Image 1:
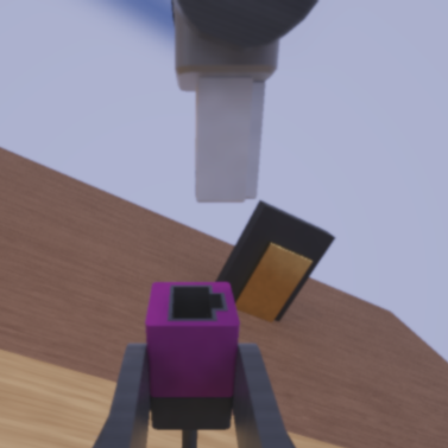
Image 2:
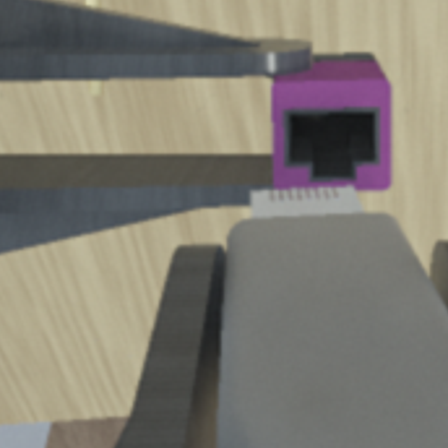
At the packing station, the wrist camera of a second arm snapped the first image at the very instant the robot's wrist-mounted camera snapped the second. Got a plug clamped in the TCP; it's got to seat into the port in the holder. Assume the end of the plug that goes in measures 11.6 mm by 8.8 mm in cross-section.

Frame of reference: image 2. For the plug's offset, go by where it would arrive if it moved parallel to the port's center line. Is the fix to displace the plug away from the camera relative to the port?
No

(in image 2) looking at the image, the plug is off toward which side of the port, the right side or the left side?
the left side

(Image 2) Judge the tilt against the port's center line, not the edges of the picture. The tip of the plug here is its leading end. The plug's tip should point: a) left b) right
b

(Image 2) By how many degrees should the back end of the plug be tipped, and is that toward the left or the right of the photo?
5°, toward the left.
